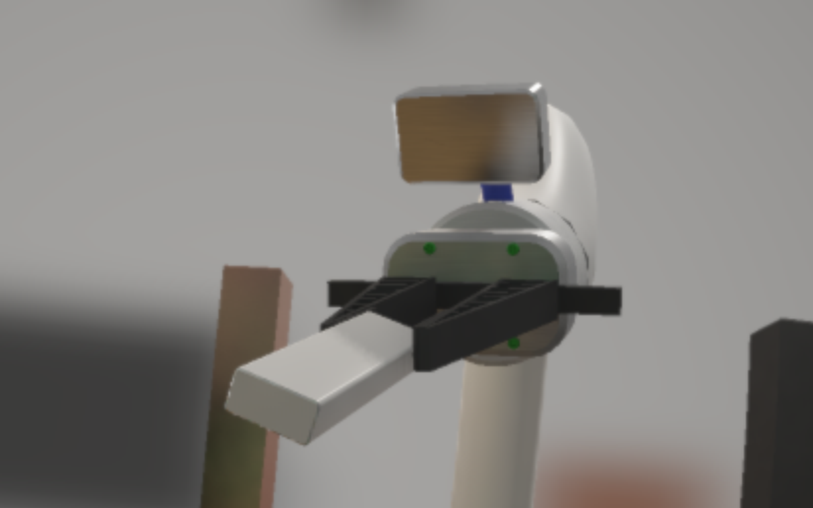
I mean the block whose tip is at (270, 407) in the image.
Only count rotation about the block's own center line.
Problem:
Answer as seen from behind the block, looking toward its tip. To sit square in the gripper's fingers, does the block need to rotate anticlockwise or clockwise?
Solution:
Clockwise
